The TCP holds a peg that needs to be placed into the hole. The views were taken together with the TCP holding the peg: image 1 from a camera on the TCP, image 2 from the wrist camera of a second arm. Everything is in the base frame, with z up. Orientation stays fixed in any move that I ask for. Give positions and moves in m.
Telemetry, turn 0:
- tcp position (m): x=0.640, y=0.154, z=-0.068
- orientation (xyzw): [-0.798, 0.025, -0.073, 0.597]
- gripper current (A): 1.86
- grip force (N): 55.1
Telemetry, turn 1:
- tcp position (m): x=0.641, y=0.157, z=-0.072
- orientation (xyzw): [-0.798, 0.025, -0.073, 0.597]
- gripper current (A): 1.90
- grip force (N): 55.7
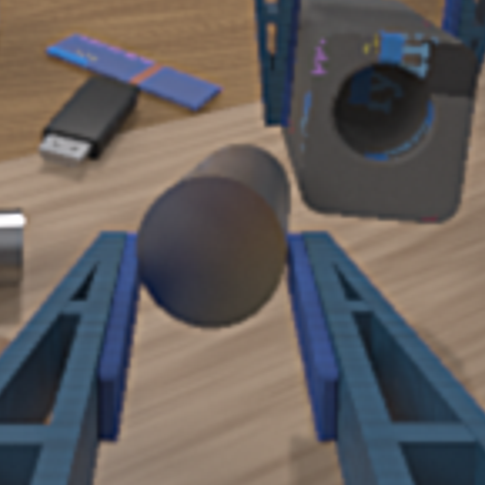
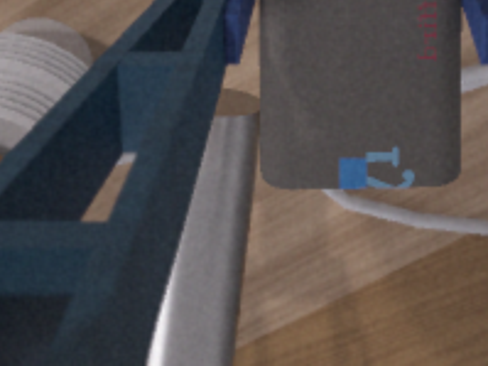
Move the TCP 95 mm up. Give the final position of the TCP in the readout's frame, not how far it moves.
x=0.641, y=0.157, z=0.023
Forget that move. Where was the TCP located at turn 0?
x=0.640, y=0.154, z=-0.068
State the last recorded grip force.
55.7 N
